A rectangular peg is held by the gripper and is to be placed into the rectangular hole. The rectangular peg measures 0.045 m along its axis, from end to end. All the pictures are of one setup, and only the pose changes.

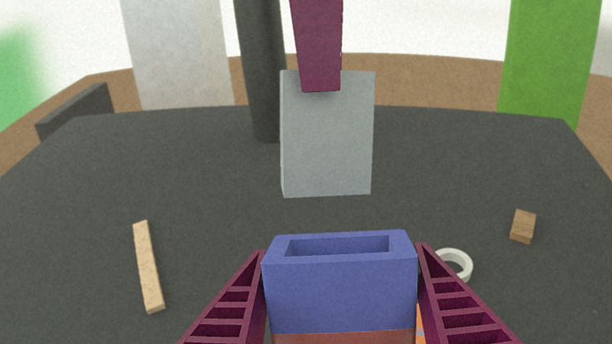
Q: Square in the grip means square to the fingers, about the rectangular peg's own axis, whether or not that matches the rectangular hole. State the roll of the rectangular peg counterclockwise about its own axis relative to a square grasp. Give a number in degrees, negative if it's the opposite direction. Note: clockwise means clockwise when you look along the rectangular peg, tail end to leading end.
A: 13
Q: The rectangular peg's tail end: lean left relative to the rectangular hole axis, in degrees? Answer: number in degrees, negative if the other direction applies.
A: -4
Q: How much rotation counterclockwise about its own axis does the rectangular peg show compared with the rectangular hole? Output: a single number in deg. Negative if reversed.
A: 13
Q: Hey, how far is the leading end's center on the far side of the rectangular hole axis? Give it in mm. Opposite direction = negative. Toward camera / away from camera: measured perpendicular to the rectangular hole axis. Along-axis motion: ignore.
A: 31.0
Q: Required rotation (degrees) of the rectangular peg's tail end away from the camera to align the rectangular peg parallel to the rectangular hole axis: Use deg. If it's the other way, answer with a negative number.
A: 6
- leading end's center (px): (324, 190)
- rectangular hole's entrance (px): (339, 245)
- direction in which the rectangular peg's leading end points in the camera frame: [-0.03, 0.94, 0.33]

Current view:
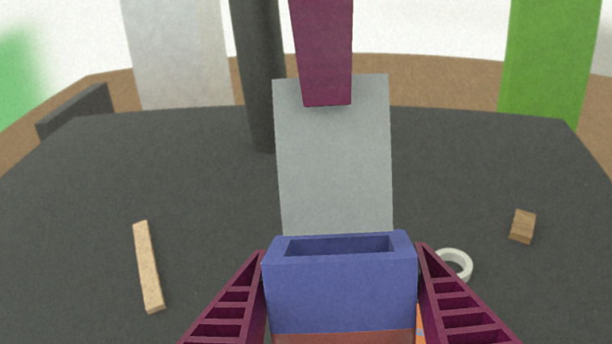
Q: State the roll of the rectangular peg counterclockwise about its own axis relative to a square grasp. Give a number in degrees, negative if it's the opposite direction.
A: 0
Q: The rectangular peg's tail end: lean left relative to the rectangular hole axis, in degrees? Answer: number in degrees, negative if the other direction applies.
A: 0
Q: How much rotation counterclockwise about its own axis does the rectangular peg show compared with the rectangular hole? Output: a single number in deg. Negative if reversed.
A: 0
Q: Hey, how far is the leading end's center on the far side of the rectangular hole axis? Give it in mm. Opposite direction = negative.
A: 0.0
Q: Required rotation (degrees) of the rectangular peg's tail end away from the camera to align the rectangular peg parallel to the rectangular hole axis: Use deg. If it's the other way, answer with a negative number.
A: 0
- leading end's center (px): (338, 226)
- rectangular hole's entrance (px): (339, 245)
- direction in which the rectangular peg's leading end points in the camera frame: [0.05, 0.97, 0.24]
